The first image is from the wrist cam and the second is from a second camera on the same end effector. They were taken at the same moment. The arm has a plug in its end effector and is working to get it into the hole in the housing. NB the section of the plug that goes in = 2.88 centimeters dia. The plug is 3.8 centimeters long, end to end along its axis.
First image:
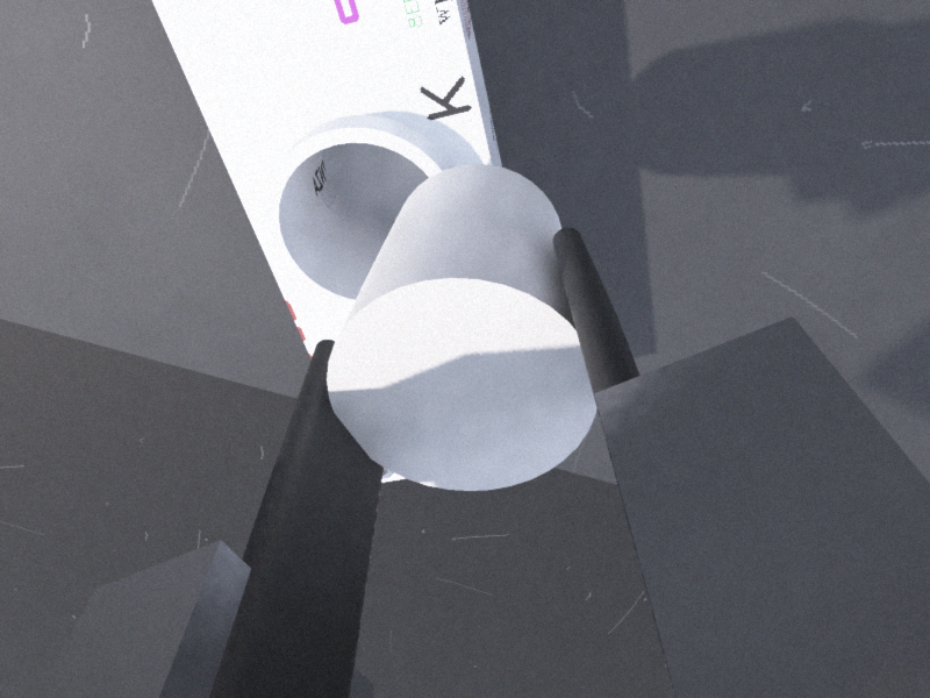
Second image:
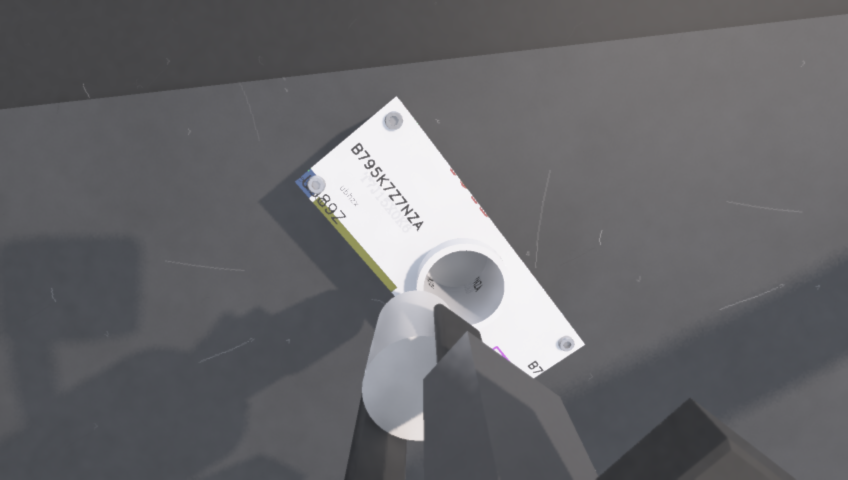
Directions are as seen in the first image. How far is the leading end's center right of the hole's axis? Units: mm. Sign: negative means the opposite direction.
19

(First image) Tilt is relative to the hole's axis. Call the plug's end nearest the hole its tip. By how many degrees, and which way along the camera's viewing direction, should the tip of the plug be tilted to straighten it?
2° away from the camera

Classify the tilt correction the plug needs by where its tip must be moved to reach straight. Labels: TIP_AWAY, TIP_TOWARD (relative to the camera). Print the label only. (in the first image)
TIP_AWAY

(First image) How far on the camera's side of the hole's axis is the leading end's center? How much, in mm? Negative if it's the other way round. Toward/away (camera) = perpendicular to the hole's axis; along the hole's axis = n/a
6

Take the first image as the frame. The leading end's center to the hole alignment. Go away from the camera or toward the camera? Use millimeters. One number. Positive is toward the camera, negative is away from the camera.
-6

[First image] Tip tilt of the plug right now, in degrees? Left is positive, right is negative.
-2°
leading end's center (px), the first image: (478, 246)
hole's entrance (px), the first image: (363, 227)
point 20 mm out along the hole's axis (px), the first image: (344, 282)
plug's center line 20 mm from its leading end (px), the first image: (470, 313)
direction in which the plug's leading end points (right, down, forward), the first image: [0.07, -0.58, 0.81]
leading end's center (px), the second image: (416, 327)
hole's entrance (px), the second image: (464, 289)
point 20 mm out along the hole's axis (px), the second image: (471, 313)
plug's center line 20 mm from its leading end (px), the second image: (418, 356)
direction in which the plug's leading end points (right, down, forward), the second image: [-0.04, -0.25, 0.97]
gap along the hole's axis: 10 mm
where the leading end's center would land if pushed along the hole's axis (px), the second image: (415, 313)
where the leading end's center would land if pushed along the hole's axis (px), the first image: (478, 220)

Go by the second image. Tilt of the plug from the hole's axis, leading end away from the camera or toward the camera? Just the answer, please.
away
